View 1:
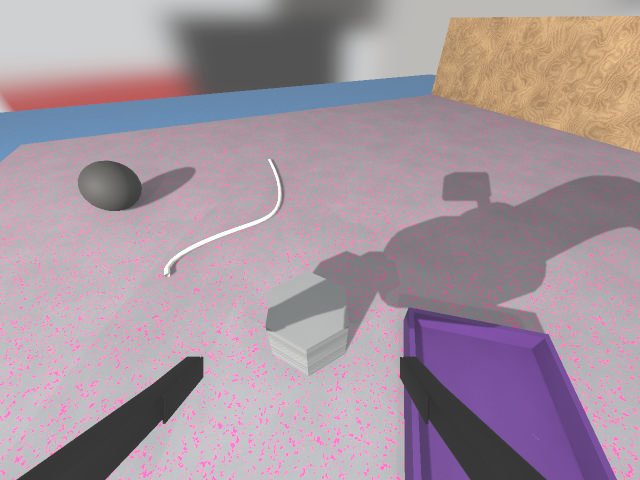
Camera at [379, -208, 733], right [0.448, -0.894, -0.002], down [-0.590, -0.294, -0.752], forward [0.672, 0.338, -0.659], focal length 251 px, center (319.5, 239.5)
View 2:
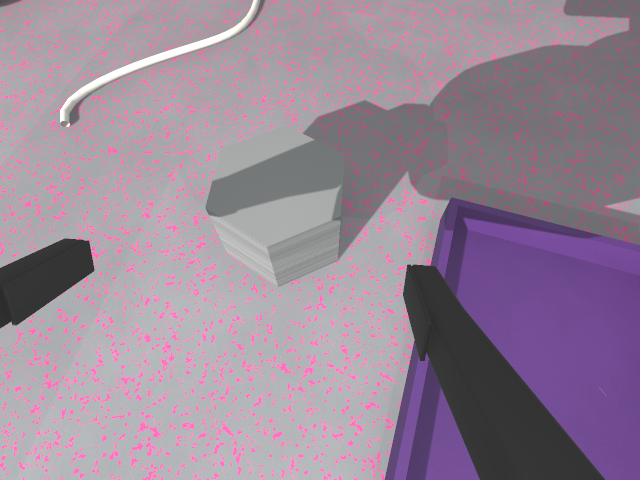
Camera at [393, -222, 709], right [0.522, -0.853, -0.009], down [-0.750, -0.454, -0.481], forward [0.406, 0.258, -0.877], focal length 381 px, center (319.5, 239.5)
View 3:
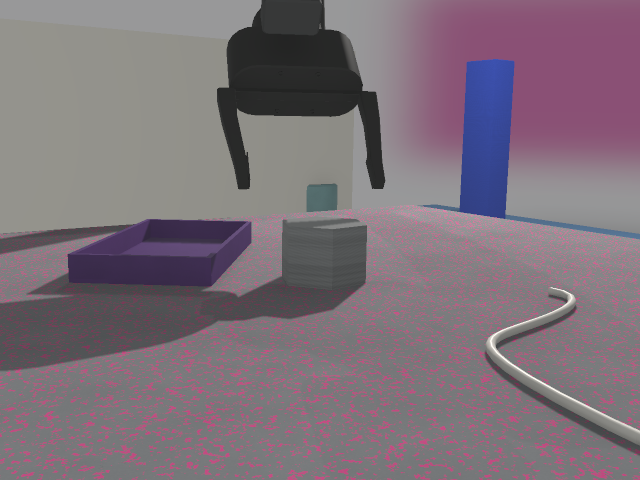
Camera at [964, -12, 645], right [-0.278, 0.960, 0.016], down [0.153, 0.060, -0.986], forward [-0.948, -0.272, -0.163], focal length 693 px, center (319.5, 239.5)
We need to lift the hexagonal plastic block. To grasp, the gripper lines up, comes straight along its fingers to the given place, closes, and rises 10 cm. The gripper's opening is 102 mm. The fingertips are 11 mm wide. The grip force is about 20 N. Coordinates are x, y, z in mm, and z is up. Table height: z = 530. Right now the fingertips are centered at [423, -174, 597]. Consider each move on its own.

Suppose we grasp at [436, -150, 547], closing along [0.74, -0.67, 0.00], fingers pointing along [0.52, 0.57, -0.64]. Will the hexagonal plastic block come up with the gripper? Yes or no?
No

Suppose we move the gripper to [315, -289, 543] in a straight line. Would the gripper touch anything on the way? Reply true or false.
true

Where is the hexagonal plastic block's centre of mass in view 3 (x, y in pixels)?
[323, 251]
